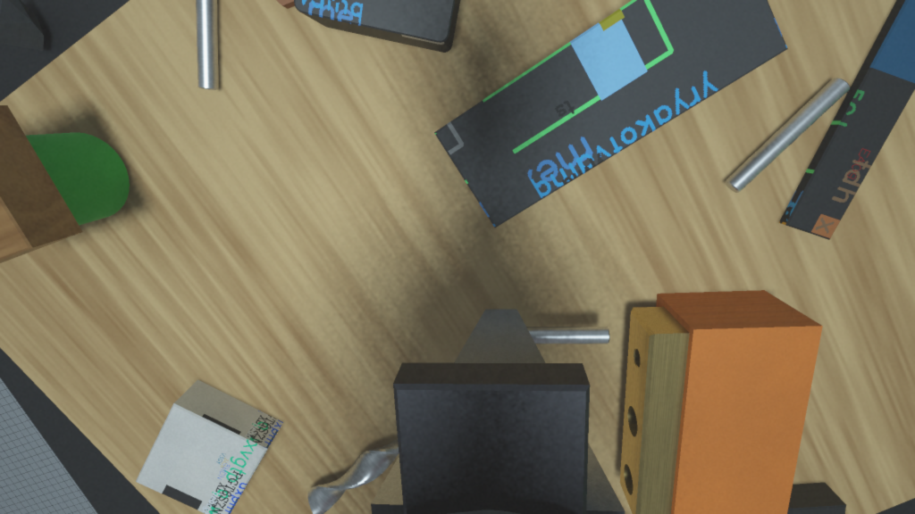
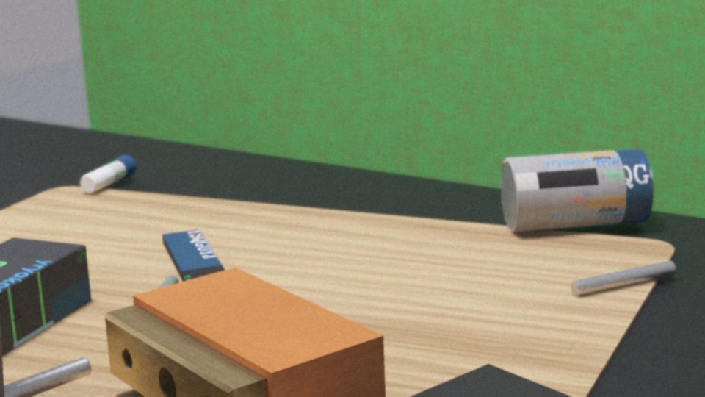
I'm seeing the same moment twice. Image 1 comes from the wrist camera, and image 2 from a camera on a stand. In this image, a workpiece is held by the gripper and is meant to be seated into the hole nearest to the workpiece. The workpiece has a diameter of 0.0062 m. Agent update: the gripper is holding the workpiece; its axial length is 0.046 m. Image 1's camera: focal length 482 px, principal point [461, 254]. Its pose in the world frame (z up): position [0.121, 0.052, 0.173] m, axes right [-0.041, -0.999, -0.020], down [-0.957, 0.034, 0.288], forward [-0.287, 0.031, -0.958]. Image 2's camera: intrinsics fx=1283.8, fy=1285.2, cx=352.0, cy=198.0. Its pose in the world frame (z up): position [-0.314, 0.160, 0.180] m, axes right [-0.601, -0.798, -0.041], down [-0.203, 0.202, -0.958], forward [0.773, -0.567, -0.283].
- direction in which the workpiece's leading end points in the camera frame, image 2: [0.79, -0.26, 0.55]
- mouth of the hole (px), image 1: [636, 357]
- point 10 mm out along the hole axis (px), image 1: [608, 358]
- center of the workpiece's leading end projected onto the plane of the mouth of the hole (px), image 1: [636, 334]
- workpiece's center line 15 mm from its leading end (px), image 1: [565, 335]
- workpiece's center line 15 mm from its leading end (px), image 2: [44, 381]

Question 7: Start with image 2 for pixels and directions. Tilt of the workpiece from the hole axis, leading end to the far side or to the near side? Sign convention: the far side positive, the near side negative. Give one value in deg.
-1
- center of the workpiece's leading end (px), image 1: [608, 335]
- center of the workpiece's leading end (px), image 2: [87, 365]
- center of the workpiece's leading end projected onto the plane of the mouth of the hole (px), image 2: [115, 356]

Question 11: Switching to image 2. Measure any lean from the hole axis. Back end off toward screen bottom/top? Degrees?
Toward screen bottom, 3°

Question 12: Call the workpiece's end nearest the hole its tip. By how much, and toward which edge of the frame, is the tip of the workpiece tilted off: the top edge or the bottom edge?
3° toward the top edge

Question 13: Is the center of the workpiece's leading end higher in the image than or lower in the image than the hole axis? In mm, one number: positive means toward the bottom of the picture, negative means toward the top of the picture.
-1.6

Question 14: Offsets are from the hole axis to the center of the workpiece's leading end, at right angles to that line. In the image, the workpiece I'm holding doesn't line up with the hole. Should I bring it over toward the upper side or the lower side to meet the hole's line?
lower

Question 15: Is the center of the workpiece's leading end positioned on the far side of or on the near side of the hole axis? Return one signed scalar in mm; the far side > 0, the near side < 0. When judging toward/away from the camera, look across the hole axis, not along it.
8.3
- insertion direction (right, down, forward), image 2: [0.80, -0.20, 0.57]
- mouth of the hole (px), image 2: [127, 358]

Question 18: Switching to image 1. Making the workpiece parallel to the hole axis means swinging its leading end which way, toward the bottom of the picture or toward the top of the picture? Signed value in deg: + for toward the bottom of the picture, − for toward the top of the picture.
-2
